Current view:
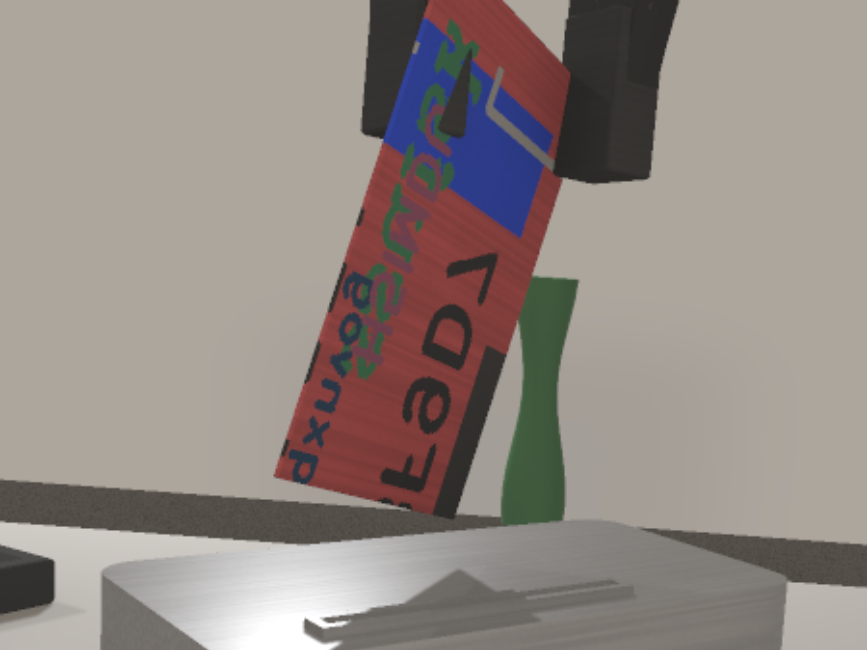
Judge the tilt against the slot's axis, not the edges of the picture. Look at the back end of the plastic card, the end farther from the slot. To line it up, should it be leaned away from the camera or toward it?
Toward it
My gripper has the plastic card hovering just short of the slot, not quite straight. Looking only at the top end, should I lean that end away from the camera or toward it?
Toward the camera.
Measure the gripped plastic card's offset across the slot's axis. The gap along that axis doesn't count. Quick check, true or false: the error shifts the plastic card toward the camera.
False
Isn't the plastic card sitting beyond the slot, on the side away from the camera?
Yes
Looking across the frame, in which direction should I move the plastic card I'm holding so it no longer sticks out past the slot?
To the right.
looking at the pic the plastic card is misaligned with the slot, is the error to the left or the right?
to the left
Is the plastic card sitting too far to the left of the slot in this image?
Yes
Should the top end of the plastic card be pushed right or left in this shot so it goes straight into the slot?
Left.
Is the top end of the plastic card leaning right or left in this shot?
Right.
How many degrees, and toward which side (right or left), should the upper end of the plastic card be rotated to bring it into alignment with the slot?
15° to the left
